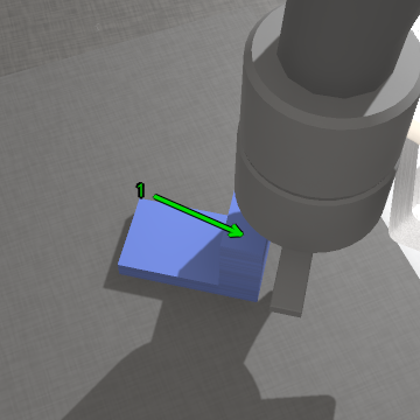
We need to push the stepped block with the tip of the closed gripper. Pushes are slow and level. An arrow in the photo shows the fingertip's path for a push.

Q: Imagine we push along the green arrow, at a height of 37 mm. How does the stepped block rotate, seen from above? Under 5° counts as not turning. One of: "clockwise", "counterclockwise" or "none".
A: none
